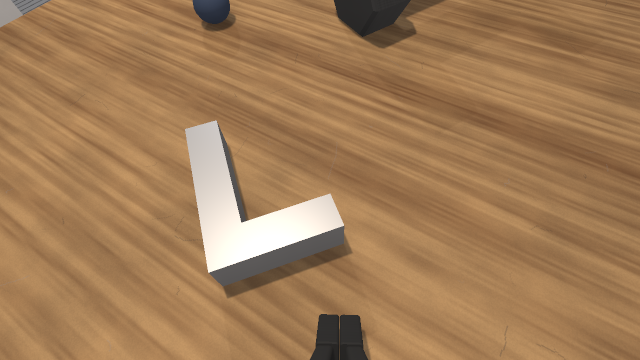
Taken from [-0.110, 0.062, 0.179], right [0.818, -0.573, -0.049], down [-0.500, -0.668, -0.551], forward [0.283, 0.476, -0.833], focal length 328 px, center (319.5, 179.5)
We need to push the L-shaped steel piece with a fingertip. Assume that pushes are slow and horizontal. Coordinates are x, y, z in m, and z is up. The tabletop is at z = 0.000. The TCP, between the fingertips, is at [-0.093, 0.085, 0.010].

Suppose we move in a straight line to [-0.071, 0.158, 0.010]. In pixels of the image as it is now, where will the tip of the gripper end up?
[294, 197]

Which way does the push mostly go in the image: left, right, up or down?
up

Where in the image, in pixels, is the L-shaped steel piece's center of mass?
[243, 207]

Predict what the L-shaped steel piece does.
It slides, and turns counterclockwise by about 25° (seen from above).

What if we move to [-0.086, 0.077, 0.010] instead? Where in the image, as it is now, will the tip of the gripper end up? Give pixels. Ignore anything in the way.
[360, 331]

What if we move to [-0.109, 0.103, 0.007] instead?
[291, 315]
